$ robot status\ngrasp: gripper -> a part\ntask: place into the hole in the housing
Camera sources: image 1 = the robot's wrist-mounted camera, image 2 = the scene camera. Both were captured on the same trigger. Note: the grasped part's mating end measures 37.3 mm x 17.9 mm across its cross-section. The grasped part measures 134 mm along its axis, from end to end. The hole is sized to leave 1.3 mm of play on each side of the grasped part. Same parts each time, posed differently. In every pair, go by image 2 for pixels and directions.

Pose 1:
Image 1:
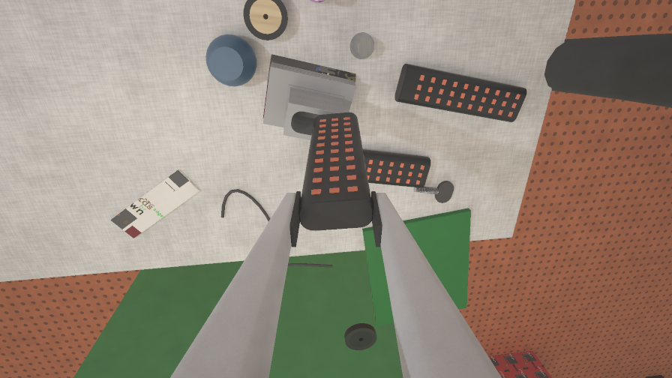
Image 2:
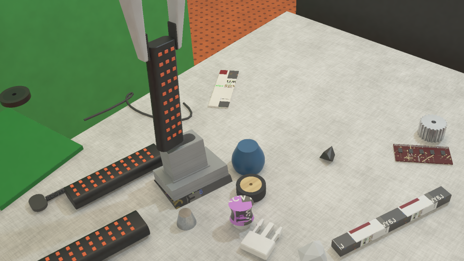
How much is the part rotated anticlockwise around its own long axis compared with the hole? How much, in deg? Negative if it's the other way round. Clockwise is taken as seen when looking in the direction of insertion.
19
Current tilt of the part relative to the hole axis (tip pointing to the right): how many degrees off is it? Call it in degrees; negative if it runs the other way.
-6
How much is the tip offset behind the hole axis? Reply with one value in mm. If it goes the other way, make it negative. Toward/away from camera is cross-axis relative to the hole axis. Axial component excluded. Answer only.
-13.8
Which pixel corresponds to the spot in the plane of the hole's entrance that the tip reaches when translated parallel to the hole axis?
(171, 149)
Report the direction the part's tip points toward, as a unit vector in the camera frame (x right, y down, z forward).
[0.02, 0.85, 0.53]

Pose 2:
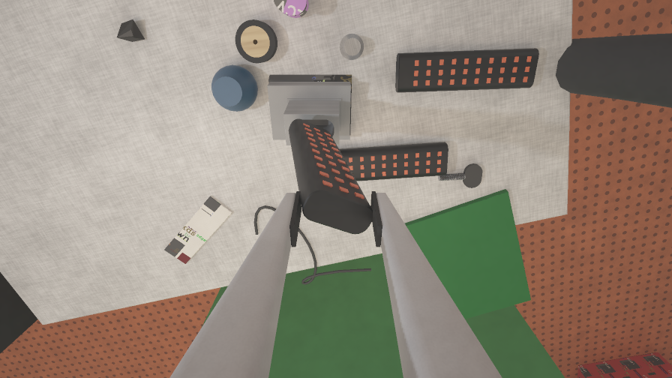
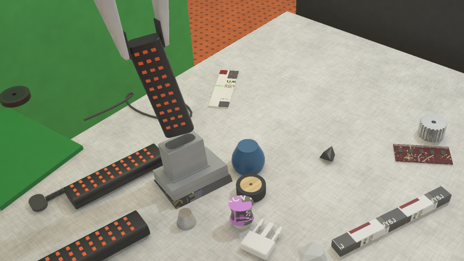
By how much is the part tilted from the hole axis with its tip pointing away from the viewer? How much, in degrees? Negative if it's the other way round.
8
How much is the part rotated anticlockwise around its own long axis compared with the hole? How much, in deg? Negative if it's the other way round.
-27
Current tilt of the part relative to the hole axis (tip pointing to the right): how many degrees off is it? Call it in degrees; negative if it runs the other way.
8
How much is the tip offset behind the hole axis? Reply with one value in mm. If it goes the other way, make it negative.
-2.6
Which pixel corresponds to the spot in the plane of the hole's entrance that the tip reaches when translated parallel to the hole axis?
(181, 142)
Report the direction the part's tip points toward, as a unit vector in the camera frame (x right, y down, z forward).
[0.23, 0.72, 0.66]

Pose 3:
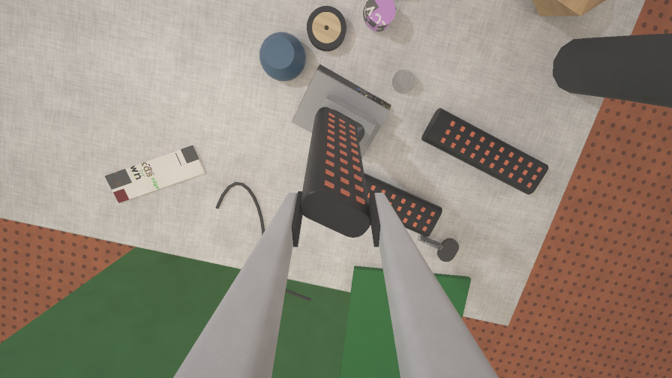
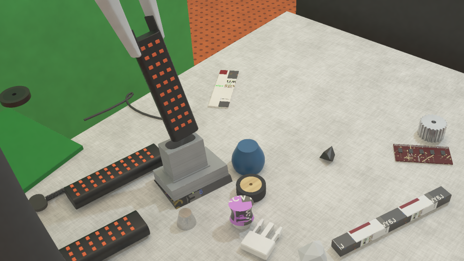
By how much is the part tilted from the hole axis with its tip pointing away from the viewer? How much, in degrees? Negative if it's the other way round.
-5
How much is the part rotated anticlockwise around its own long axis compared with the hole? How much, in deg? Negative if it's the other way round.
-2
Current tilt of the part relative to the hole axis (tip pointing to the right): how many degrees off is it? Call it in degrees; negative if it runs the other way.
10
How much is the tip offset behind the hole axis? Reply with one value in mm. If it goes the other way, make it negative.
1.2
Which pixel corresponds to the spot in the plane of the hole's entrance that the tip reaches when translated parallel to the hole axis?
(185, 139)
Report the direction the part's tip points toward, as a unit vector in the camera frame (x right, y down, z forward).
[0.30, 0.83, 0.48]
